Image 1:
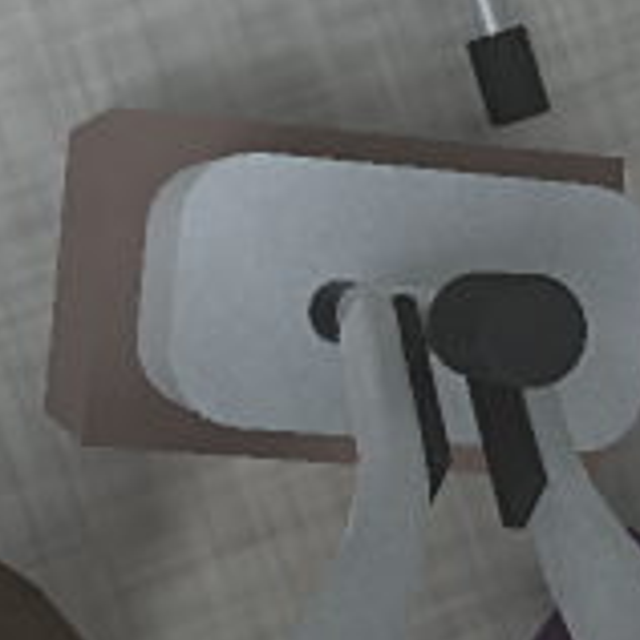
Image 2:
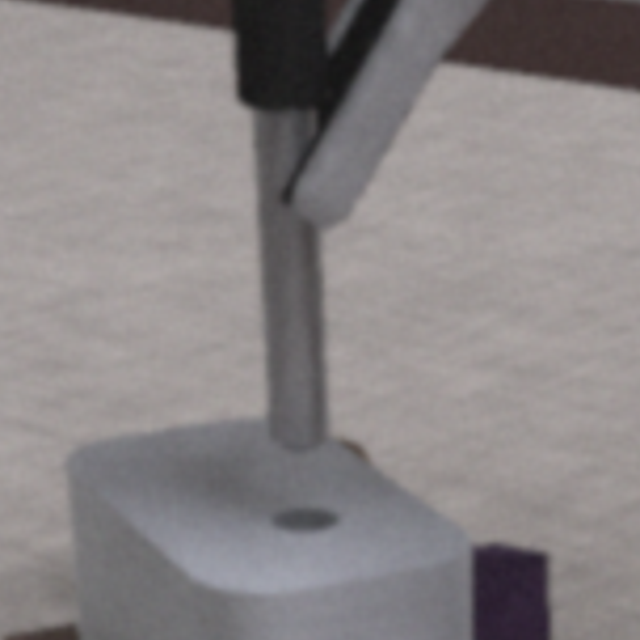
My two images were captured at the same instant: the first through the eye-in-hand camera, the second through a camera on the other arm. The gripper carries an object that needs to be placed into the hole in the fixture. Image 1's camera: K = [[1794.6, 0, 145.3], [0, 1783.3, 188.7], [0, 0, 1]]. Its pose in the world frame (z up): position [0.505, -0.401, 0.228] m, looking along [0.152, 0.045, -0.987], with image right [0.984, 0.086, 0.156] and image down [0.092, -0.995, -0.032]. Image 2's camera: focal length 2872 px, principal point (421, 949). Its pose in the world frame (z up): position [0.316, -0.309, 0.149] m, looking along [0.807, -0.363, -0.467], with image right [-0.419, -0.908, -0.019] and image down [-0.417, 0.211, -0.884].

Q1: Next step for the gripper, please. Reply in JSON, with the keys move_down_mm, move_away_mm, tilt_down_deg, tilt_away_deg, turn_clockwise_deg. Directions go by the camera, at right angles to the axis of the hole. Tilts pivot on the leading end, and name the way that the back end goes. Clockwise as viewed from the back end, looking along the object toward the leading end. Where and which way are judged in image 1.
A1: {"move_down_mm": 0.1, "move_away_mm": -0.2, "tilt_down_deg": 1, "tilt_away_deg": 0, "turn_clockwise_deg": 0}
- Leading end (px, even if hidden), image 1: (363, 313)
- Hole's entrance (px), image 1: (340, 311)
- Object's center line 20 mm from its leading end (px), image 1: (432, 320)
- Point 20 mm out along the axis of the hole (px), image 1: (402, 320)
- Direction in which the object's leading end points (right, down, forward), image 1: [-0.16, 0.04, 0.99]
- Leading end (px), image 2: (300, 443)
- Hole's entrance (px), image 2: (305, 520)
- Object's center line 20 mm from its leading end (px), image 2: (289, 222)
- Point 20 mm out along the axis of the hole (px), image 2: (296, 304)
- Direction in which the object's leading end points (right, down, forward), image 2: [0.03, 0.88, 0.47]
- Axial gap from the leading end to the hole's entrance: 7.2 mm
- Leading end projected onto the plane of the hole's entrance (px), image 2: (303, 519)
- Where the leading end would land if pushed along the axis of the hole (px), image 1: (342, 310)
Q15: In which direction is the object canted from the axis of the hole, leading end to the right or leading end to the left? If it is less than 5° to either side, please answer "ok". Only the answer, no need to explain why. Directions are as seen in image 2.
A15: ok
